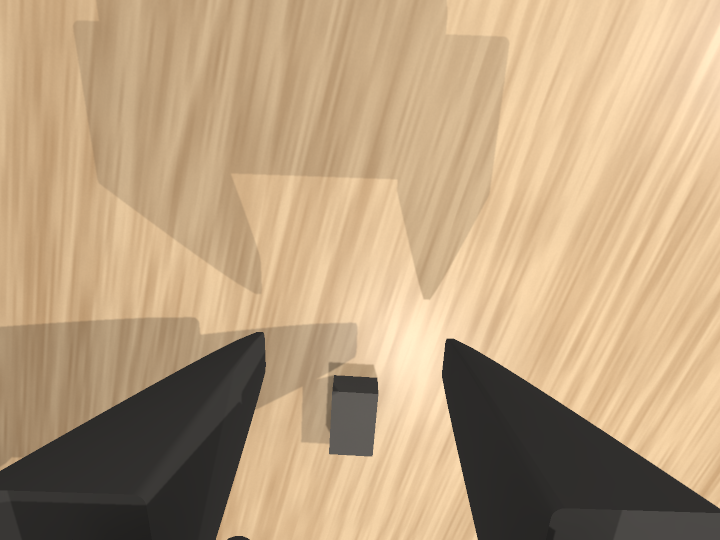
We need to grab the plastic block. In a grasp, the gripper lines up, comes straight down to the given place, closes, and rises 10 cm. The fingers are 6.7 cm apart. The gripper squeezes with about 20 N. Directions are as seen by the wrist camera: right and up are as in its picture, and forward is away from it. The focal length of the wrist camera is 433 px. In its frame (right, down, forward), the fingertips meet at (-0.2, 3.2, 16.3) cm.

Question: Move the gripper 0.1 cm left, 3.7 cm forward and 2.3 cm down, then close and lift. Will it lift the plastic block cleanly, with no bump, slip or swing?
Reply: Yes
